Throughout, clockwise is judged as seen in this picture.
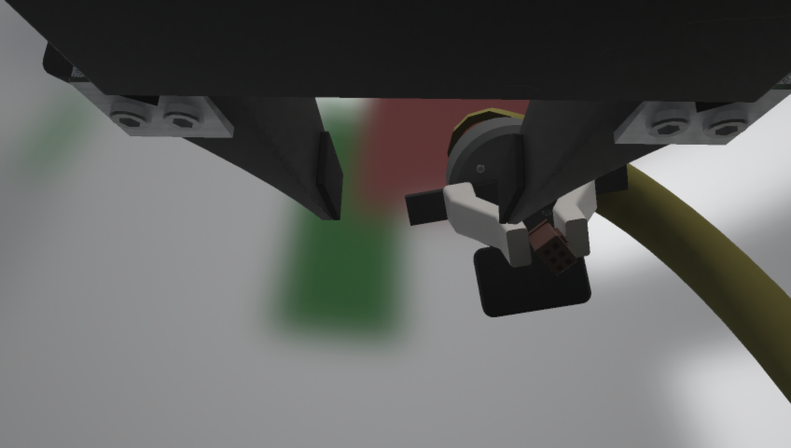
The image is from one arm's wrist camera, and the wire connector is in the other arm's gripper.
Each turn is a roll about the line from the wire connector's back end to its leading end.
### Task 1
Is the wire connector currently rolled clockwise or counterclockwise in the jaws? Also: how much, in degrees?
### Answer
Counterclockwise, 30°
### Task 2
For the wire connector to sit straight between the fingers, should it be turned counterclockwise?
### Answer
No
